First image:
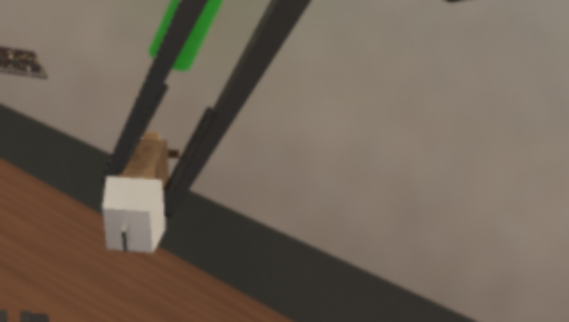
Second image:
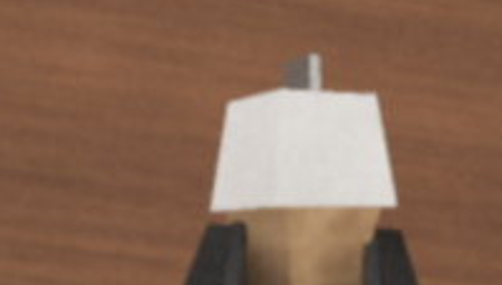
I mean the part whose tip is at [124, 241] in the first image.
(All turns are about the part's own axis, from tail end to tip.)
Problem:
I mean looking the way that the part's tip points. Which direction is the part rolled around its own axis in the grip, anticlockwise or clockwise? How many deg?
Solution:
Clockwise, 29°
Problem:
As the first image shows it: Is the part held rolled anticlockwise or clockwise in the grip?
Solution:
Anticlockwise
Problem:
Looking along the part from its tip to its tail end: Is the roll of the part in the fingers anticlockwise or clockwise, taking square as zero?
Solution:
Anticlockwise
